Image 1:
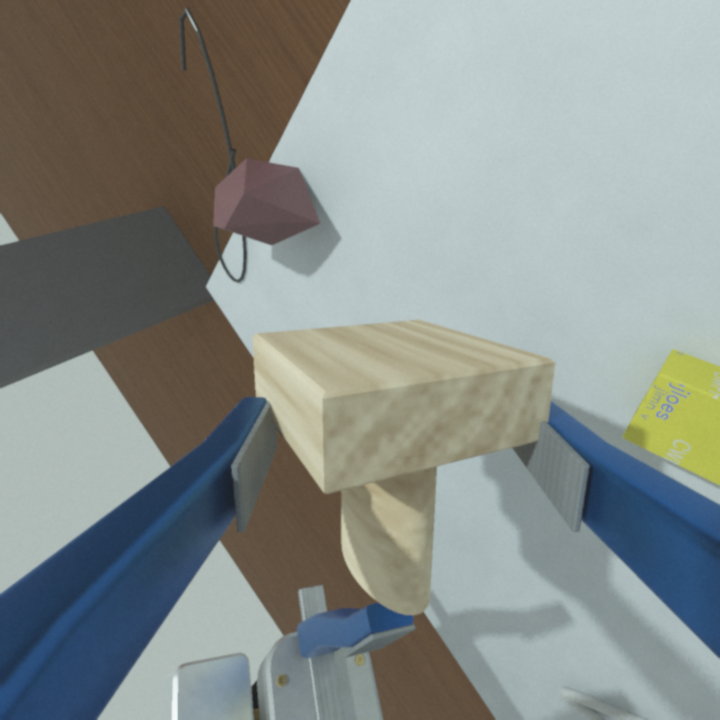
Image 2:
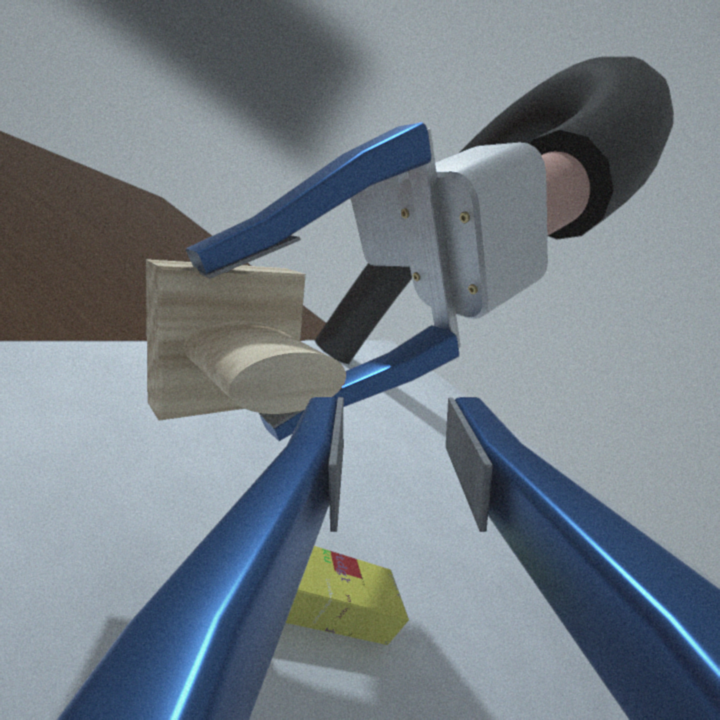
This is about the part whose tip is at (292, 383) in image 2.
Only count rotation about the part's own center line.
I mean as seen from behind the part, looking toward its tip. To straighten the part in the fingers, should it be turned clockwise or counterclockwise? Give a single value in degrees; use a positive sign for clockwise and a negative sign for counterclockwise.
25.3

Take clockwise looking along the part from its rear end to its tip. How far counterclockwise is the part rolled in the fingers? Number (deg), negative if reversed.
25.3

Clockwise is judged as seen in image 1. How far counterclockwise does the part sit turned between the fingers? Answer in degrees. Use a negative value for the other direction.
25.3

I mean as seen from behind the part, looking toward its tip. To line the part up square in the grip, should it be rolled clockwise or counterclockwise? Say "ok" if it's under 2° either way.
Clockwise

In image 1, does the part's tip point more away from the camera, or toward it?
Away
